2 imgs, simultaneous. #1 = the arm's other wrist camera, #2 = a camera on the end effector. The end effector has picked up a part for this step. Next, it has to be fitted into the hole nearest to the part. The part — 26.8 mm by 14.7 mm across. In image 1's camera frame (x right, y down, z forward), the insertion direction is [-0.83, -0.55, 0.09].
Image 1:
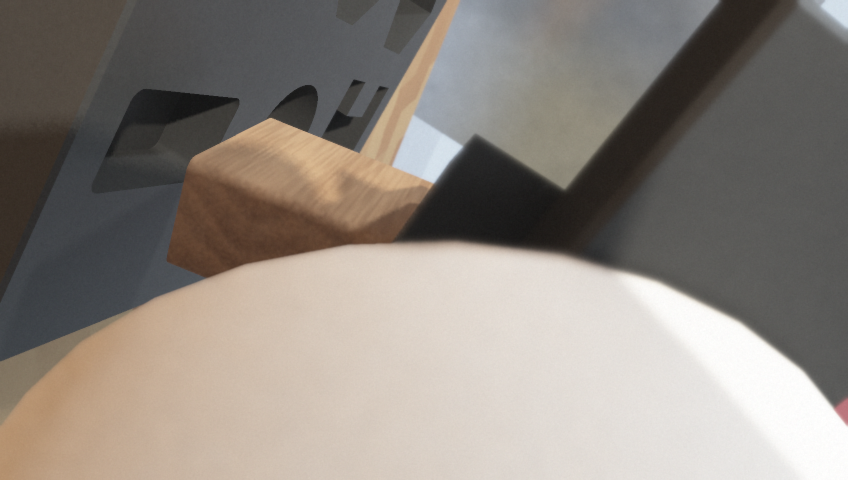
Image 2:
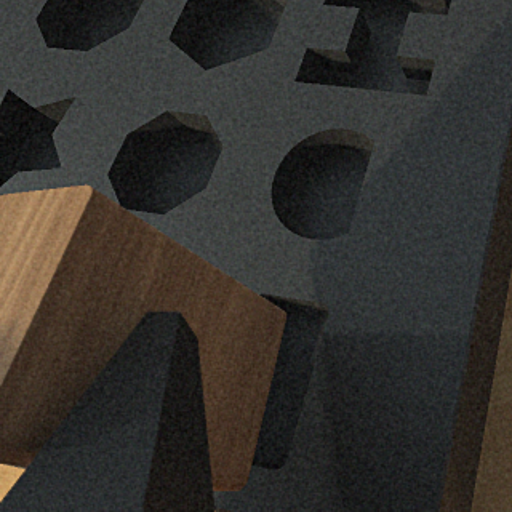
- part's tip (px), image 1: (224, 183)
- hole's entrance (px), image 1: (174, 141)
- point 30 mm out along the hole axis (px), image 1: (344, 254)
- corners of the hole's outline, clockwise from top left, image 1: (137, 87), (243, 98), (201, 180), (86, 194)
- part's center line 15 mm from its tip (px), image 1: (325, 224)
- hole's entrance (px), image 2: (268, 376)
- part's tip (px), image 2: (227, 394)
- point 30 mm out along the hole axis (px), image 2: (172, 354)
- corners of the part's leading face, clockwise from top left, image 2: (213, 314), (288, 309), (245, 491), (158, 490)
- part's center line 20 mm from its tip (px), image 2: (139, 360)
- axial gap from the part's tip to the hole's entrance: 11 mm
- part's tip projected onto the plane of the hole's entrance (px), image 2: (259, 399)
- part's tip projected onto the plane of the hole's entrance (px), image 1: (159, 139)
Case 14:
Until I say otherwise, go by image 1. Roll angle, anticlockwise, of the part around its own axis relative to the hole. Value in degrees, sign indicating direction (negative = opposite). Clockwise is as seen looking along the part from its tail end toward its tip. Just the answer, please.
9
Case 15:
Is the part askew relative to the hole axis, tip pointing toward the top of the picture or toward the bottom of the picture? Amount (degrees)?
12° down
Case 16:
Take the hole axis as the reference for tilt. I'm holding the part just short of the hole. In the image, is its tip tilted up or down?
Down
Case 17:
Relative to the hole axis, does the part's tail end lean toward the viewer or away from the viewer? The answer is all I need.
away
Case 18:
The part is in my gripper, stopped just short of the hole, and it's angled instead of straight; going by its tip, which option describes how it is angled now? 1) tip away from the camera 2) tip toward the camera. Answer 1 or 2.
2
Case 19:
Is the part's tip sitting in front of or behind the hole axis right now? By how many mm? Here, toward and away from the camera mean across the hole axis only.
4 mm in front
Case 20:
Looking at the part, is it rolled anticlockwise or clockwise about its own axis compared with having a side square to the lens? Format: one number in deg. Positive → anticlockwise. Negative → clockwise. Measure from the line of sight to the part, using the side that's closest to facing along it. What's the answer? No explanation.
25
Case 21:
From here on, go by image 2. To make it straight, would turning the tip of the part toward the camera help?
No
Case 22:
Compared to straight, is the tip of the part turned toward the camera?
Yes
